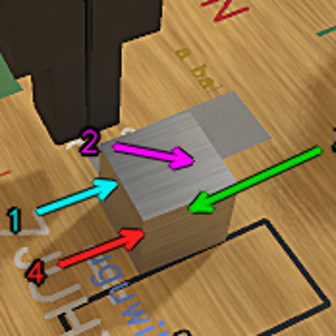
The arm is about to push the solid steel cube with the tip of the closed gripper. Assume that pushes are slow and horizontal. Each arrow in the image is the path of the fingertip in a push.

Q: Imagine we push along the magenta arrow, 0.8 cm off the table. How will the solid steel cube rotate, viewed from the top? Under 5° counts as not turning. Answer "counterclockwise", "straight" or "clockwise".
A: clockwise
